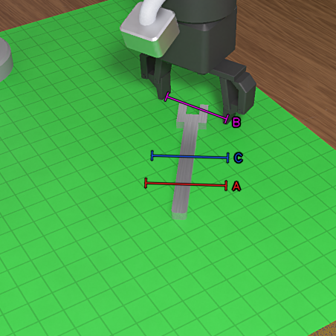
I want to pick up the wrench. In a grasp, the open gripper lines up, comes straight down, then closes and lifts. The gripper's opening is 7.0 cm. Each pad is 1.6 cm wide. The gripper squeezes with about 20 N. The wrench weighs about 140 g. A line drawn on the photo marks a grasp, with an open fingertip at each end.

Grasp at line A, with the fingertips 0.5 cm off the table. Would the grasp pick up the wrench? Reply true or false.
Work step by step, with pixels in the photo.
Open fingertips: (145, 182) and (226, 185)
Way in: clear.
The fingers overlap it by 0.3 cm from their tips.
Width at the pads: 1.2 cm
Once gripped, the pads press on it head-on.
Weight: about 140 g
Center of mass: (187, 152), 4.6 cm horizontally from the middle of where it's gripped
The pads can hold that.
Answer: true
